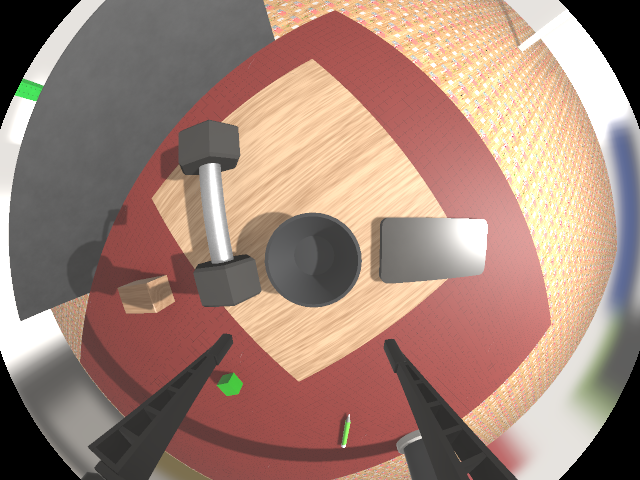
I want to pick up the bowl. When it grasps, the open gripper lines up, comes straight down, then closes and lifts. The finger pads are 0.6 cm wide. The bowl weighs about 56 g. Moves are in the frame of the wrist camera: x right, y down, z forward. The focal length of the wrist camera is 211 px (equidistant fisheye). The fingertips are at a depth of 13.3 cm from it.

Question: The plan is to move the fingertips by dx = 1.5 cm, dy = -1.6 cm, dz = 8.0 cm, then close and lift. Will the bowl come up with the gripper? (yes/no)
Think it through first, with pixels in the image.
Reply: Open fingertips: [274, 293] and [377, 294]
Their height above the table: 2.3 cm
Way in: clear.
The fingers overlap it by 1.4 cm from their tips.
They only catch its edge, so the first finger pushes it aside.
Answer: no

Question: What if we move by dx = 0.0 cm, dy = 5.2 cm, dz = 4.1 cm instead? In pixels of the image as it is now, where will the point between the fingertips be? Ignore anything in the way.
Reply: [310, 371]

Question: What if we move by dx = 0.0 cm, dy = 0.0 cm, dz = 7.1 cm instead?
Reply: [310, 312]

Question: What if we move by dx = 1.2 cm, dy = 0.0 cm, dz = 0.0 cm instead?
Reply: [324, 346]

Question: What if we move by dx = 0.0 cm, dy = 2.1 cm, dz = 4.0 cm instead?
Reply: [309, 344]

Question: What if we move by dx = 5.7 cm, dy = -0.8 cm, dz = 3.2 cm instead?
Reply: [377, 317]

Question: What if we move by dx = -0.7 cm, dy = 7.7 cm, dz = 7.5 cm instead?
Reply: [305, 371]

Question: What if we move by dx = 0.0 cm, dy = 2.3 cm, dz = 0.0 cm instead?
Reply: [307, 371]

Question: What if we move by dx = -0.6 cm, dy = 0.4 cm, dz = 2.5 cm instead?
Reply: [300, 335]
